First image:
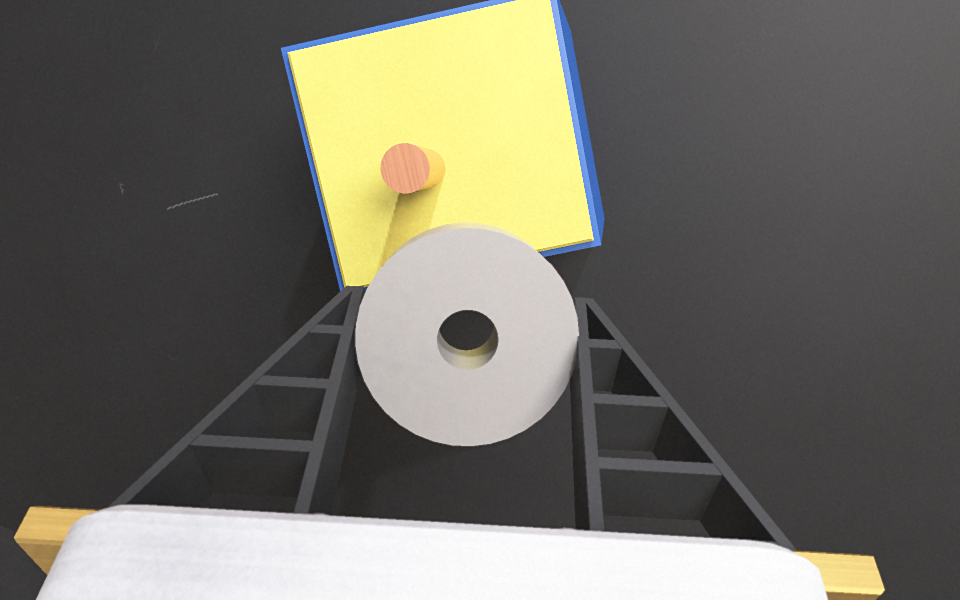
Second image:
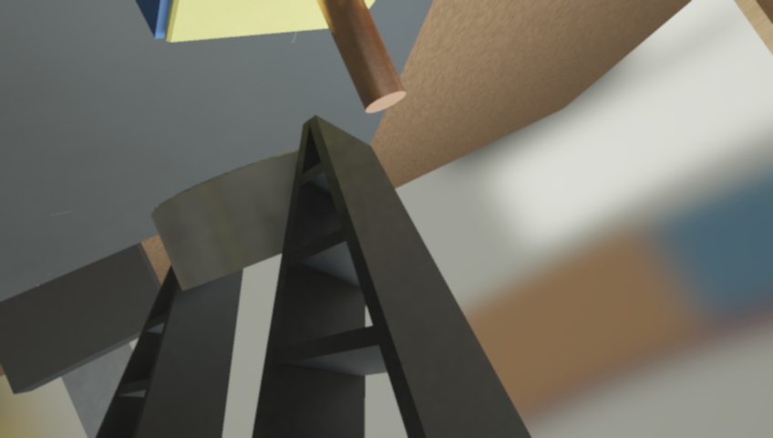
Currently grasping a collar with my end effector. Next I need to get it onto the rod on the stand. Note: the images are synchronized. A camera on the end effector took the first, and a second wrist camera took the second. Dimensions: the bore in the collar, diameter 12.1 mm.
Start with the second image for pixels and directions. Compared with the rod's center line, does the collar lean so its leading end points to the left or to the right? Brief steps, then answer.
Leading end at (261, 179)
10 mm back along its center line: (278, 223)
If it were straight, that would be at (280, 222)
The difference has a component of 2.2 px to the left
At about 4.73 px/mm, that's 2.2 / 4.73 = 0.5 mm
Its back end leans asin(0.5 / 10) = 3° that way, so its leading end points to the right
Answer: right
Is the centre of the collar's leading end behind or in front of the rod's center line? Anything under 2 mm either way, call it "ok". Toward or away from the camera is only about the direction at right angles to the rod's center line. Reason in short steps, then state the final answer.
Leading end at (261, 179), rod at (385, 102)
Gap along the axis ≈ 8.1 mm
Pushed straight on, it lands at (245, 145)
Its miss has a component of 15.3 px toward the viewer
Scale that way ≈ 1.18 px/mm
Offset = 15.3 / 1.18 = 13.0 mm
Answer: in front
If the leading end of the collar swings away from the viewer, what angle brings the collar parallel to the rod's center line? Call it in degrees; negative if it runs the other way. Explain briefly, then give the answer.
If it were straight, the collar would be seen about 79° from end-on
It's seen about 82° from end-on
Its back end leans 82 - 79 = 3° away from the viewer, so its leading end points toward the viewer
Answer: 3
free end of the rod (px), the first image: (405, 168)
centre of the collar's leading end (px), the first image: (466, 323)
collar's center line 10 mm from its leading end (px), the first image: (467, 333)
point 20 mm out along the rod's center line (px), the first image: (391, 168)
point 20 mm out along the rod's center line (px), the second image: (418, 175)
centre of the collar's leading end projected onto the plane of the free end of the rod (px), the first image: (467, 315)
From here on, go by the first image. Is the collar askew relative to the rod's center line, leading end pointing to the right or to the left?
left
